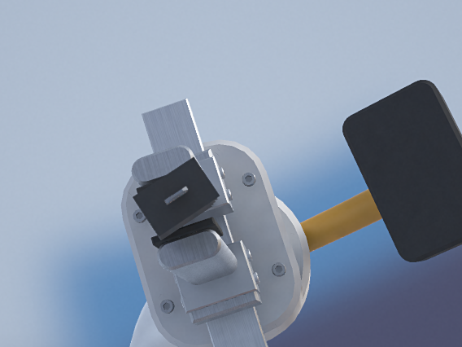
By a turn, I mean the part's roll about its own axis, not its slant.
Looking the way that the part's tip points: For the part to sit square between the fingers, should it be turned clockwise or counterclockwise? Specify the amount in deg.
Counterclockwise, 17°
